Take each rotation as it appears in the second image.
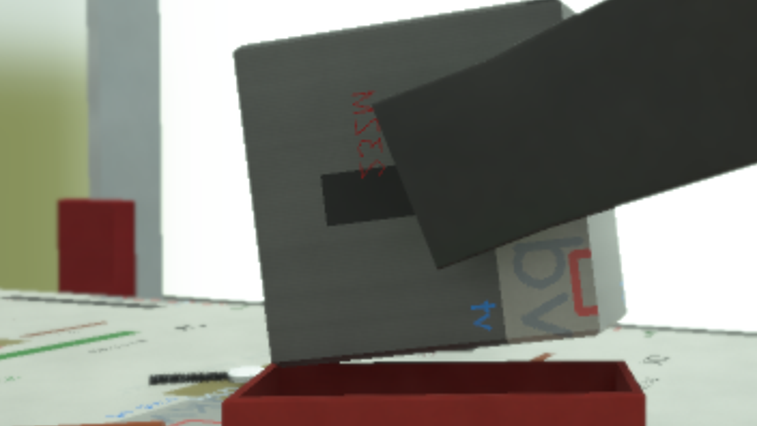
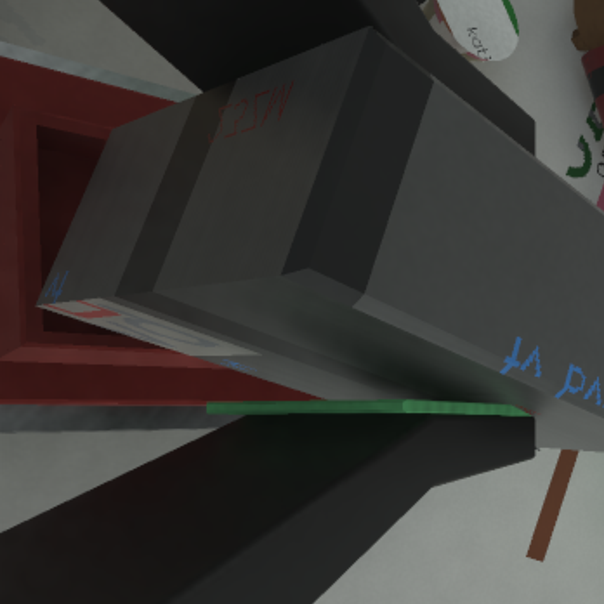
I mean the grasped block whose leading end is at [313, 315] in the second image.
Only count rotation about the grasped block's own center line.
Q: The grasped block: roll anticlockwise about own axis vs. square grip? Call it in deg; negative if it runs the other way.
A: -16.5
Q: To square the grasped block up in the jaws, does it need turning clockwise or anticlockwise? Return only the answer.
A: Anticlockwise
